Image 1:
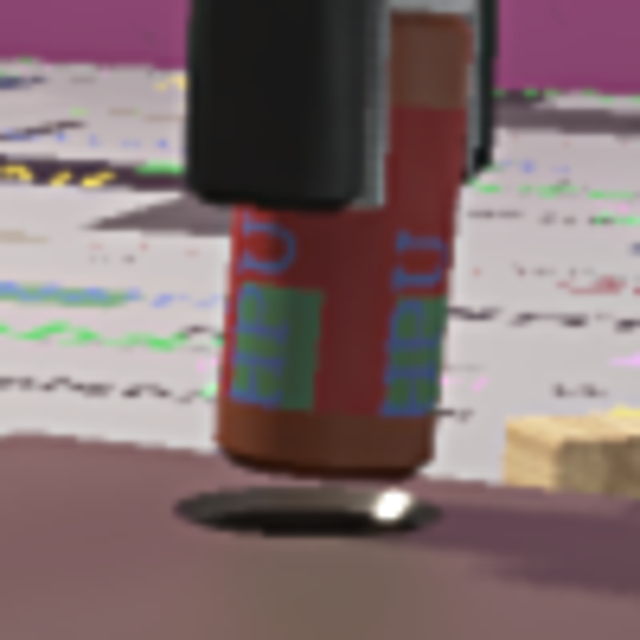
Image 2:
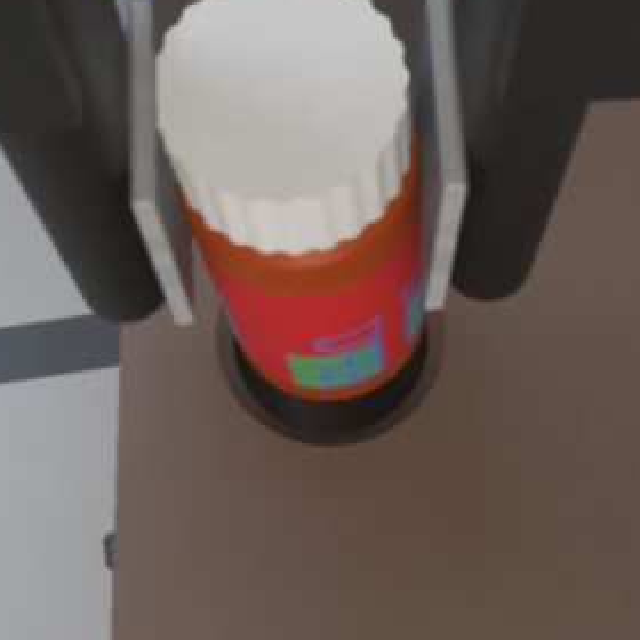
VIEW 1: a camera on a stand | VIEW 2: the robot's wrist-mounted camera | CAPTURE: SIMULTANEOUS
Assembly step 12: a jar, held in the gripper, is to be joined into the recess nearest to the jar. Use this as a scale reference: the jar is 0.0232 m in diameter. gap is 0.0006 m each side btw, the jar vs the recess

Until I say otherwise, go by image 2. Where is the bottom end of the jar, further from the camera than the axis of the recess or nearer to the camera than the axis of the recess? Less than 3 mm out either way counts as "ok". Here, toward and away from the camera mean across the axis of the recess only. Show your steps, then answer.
Image 2: lower end at (330, 312), recess at (331, 333)
Image 1: lower end at (321, 468), recess at (308, 511)
Let g be the gap along the axis, d the offset away from image 2's camera, and s the offset to the right in image 2
s ≈ 0.0 mm
In image 2 it looks 2.6 mm out along the axis: 0.27 g + 0.96 d = 2.6
In image 1 it looks 4.5 mm out along the axis: 0.98 g - 0.08 d - 0.17 s = 4.5
Solving: g = 4.7 mm, d = 1.4 mm
=> ok

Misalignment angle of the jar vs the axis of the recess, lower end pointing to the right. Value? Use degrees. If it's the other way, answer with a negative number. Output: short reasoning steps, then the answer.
Lower end at (330, 312)
50 mm back along its center line: (291, 137)
If it were straight, that would be at (324, 156)
The difference has a component of 32.3 px to the left
At about 11.01 px/mm, that's 32.3 / 11.01 = 2.9 mm
Its tail end leans asin(2.9 / 50) = 3° that way, so its lower end points to the right
=> 3

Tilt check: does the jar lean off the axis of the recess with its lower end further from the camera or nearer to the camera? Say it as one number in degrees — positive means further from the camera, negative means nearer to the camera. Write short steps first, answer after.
Lower end at (330, 312)
50 mm back along its center line: (291, 137)
If it were straight, that would be at (324, 156)
The difference has a component of 20.6 px further from the camera
At about 10.21 px/mm, that's 20.6 / 10.21 = 2.0 mm
Its tail end leans asin(2.0 / 50) = 2° that way, so its lower end points nearer to the camera
=> -2

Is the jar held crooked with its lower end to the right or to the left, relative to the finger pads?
right
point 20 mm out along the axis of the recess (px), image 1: (315, 321)
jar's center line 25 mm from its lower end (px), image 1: (344, 230)
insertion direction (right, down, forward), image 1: [-0.04, 1.00, 0.06]
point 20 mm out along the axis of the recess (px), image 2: (329, 284)
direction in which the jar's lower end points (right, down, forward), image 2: [0.02, 0.33, 0.94]
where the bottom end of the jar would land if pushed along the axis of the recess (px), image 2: (330, 323)
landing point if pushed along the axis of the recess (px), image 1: (320, 512)

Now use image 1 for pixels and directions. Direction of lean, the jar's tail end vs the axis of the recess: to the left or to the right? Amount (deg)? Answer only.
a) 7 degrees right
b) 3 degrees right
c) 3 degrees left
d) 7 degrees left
b

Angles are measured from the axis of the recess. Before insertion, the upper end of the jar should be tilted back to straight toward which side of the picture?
Left
